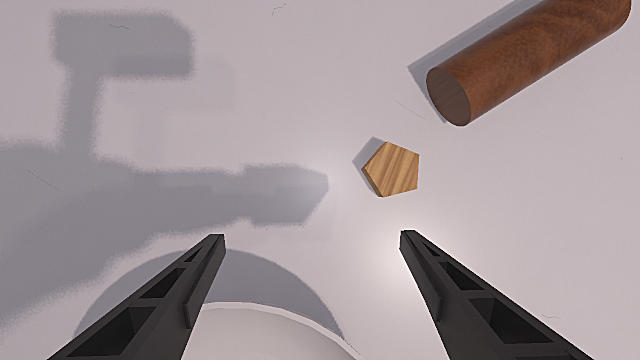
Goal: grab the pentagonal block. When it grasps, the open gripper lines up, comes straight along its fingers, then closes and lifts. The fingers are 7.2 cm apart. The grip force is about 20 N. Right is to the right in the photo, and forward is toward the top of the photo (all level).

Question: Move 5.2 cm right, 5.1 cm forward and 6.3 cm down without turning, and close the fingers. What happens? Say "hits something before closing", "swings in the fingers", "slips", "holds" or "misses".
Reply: misses

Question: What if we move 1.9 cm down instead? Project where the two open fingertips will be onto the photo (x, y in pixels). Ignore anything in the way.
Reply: [236, 236] and [388, 232]

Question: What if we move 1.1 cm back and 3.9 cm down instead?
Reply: [245, 250] and [379, 247]
